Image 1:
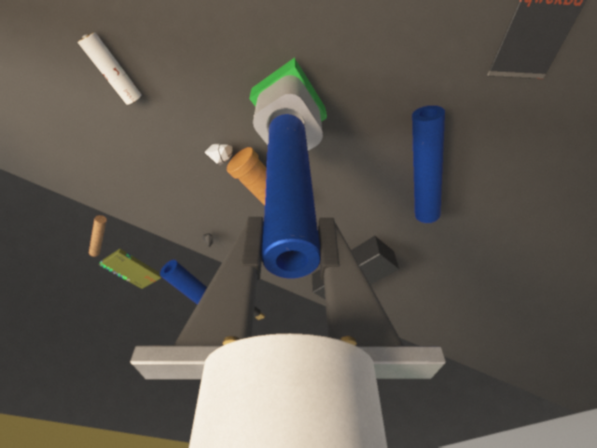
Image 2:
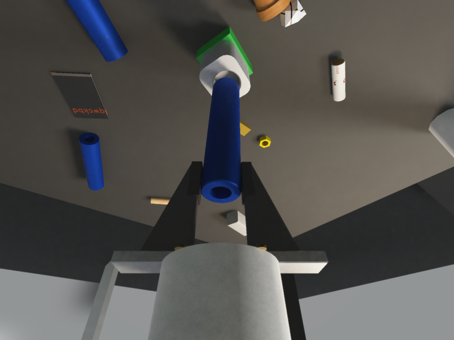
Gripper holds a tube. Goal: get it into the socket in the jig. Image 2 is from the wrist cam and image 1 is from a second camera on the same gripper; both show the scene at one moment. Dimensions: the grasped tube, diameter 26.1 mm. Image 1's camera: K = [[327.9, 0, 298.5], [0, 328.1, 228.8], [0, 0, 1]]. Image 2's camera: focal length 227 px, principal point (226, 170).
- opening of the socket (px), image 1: (286, 126)
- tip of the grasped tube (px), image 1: (287, 131)
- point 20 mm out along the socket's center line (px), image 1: (285, 140)
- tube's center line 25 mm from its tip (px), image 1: (287, 150)
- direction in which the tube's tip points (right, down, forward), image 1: [-0.04, -0.69, 0.73]
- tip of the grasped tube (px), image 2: (226, 90)
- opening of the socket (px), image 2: (226, 84)
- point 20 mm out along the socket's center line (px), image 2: (226, 95)
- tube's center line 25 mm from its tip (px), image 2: (225, 105)
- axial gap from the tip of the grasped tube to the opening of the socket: 9.4 mm
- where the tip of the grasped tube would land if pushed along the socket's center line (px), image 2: (226, 85)
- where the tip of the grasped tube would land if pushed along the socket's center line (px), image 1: (287, 125)

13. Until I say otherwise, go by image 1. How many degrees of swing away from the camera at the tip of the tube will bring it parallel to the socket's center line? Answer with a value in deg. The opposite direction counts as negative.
-1

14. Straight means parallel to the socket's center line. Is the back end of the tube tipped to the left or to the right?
right

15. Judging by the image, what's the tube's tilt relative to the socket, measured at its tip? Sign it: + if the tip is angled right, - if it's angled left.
-2°
